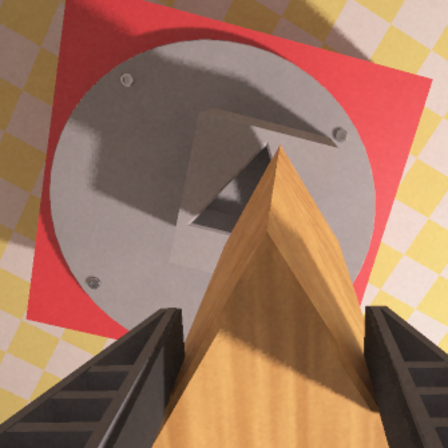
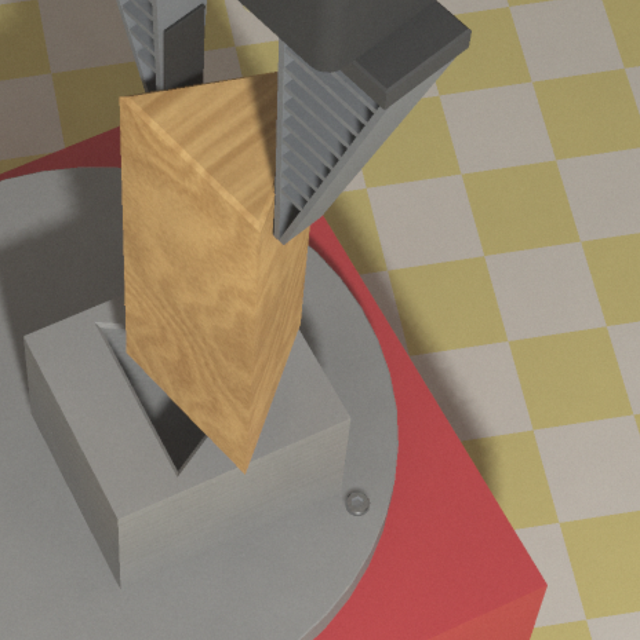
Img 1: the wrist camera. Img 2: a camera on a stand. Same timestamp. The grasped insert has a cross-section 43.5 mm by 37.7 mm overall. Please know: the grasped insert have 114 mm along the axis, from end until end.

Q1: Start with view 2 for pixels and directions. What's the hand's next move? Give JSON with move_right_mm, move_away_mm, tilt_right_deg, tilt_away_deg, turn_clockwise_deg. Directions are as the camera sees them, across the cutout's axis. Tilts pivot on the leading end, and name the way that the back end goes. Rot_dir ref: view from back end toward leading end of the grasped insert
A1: {"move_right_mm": -9.6, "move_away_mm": 8.1, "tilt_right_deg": 0, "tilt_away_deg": 0, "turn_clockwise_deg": 15}
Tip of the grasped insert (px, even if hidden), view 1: x=281, y=210
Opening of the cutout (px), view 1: x=251, y=207
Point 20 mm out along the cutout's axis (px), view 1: x=247, y=220
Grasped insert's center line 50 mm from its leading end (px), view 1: x=278, y=253
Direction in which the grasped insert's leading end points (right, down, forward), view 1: [0.00, -0.26, 0.97]
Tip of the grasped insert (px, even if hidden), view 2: x=223, y=384
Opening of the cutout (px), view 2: x=185, y=376
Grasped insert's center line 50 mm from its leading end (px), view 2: x=228, y=282
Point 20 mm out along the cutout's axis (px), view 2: x=185, y=338
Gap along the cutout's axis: 11.8 mm
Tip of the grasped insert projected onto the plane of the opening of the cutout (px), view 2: x=222, y=406
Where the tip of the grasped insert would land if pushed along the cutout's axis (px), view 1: x=281, y=203
